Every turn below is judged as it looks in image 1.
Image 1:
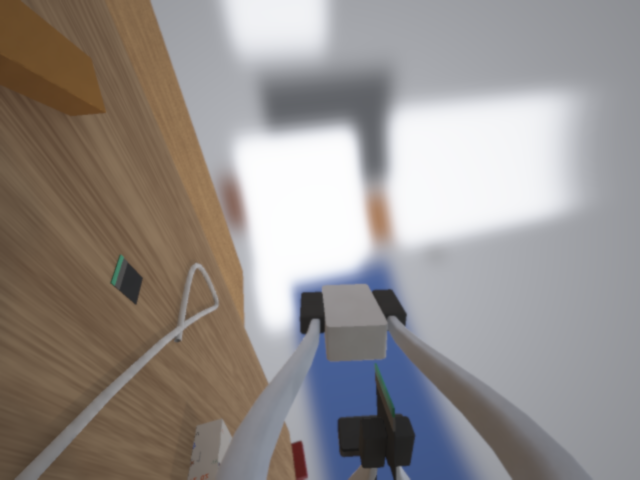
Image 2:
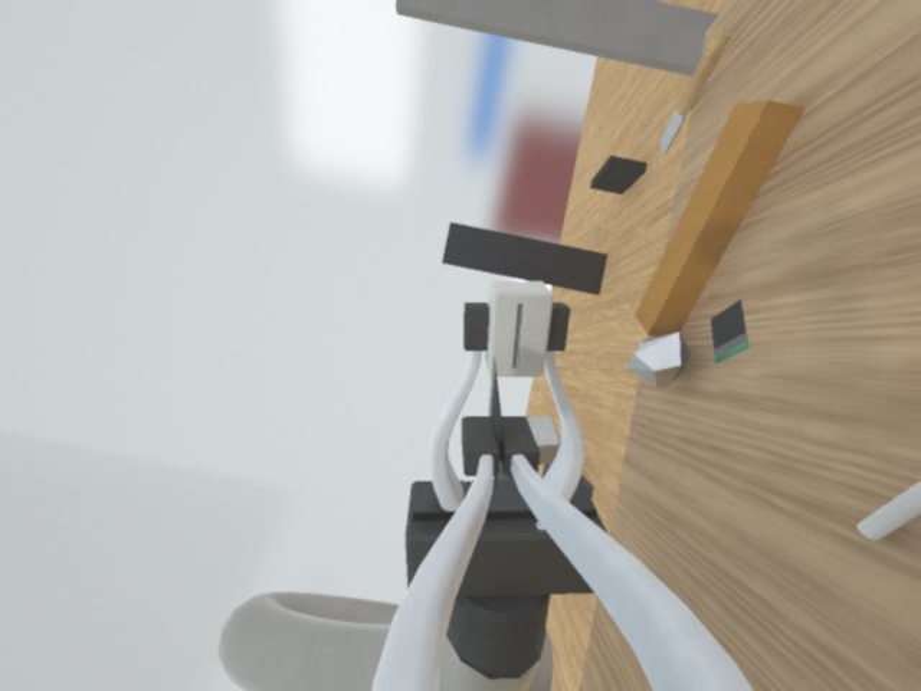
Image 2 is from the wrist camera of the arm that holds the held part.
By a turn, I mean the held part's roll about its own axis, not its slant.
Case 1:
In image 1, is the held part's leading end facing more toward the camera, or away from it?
toward
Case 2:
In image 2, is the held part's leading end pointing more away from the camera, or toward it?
away
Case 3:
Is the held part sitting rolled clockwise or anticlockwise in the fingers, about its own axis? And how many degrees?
0°
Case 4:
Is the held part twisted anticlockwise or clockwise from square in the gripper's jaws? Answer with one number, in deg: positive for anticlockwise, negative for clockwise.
0
